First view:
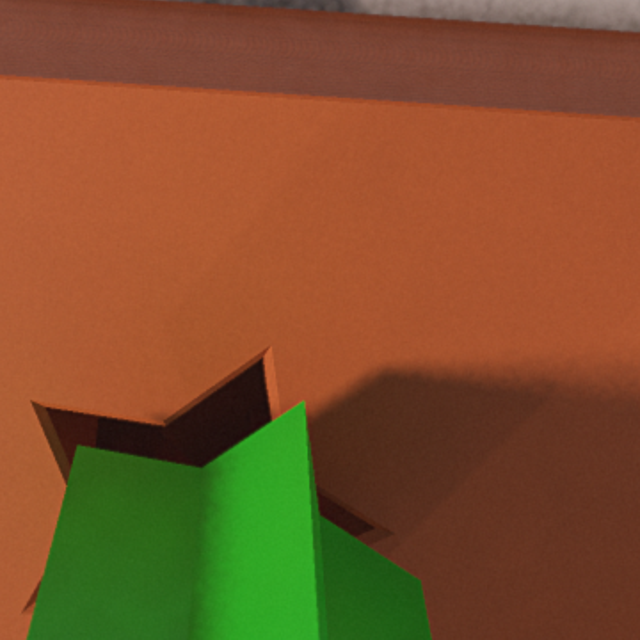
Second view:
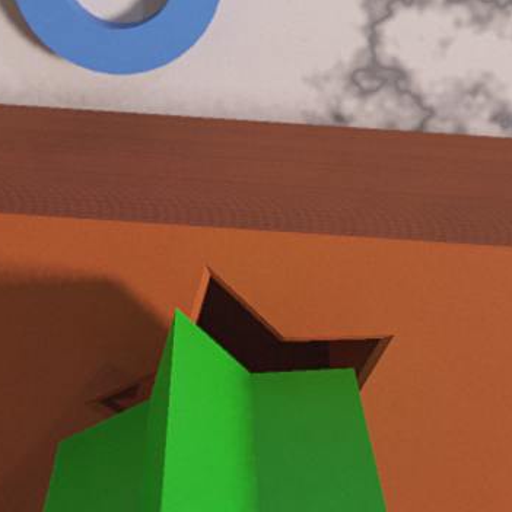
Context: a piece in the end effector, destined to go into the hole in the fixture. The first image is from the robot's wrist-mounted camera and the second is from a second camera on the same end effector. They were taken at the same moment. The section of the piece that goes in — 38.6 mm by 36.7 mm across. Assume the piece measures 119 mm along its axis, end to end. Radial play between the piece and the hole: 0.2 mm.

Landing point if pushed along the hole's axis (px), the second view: (221, 414)
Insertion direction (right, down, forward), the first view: [0.02, -0.30, 0.95]
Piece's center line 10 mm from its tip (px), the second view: (219, 485)
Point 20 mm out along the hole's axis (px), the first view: (193, 624)
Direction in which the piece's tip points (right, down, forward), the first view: [0.08, -0.30, 0.95]
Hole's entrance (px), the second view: (249, 415)
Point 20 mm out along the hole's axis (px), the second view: (244, 500)
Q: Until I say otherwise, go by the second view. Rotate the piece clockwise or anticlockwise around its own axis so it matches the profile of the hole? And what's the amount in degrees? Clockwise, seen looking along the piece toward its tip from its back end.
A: 0°
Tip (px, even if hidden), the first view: (227, 555)
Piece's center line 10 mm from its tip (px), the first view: (224, 608)
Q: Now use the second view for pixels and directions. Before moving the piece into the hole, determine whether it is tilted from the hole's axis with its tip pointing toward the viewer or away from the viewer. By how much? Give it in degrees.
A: 0°
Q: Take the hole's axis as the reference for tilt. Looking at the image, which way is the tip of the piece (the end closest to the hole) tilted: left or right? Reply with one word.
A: left
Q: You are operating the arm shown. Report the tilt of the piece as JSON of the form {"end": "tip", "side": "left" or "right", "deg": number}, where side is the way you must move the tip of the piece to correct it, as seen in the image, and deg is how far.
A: {"end": "tip", "side": "right", "deg": 3}
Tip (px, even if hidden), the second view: (218, 442)
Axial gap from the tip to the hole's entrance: 7.1 mm
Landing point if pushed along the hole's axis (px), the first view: (224, 521)
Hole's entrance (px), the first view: (190, 520)
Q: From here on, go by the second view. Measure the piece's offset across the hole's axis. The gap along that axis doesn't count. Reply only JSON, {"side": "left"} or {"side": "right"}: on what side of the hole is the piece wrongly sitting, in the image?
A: {"side": "left"}
